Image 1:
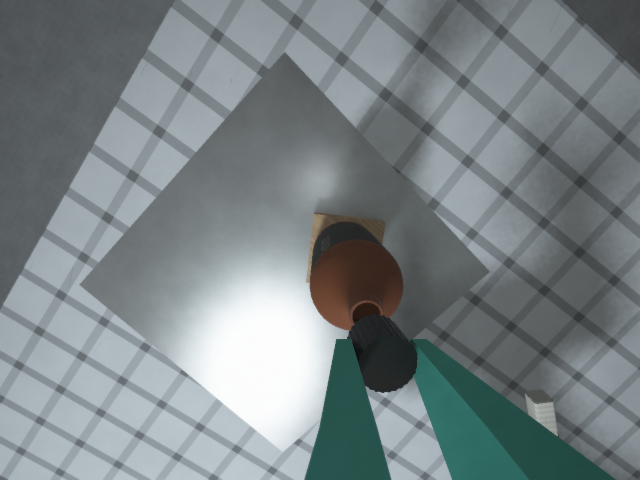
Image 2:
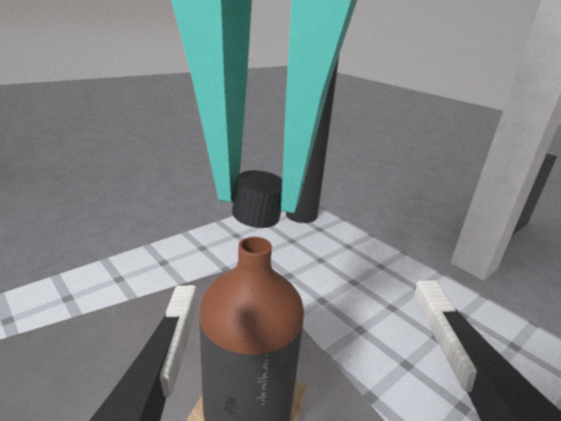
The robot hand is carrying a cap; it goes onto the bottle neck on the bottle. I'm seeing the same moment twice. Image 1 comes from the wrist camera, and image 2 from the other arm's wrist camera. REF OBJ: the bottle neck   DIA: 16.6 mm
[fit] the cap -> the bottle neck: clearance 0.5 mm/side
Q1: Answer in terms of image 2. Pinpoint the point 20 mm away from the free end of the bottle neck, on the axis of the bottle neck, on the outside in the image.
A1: (256, 209)

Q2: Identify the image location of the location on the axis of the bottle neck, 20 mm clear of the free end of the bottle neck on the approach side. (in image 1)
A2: (374, 338)

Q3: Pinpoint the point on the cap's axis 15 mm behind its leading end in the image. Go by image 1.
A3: (385, 360)

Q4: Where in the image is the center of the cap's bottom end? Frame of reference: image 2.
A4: (255, 214)

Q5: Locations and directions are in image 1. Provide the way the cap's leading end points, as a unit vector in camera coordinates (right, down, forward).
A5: [-0.12, -0.19, 0.97]

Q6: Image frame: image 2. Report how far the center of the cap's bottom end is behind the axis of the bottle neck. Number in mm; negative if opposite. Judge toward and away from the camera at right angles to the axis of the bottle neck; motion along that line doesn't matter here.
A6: -1.7

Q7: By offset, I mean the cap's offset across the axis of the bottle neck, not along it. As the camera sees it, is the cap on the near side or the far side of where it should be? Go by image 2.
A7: the near side

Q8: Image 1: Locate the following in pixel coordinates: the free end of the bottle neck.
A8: (366, 316)

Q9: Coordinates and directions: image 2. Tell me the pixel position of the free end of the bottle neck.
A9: (255, 245)

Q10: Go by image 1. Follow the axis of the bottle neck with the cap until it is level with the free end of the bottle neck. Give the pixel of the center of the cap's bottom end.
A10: (366, 319)

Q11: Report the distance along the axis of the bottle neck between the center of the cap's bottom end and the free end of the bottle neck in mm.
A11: 18.0 mm

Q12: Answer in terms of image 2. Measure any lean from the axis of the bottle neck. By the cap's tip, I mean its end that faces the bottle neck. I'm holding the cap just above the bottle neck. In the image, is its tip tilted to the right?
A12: No

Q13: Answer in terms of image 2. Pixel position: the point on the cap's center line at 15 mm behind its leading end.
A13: (261, 186)

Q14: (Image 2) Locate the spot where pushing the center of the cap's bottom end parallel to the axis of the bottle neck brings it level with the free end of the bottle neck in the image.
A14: (254, 247)

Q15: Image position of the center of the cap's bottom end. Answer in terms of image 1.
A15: (373, 339)
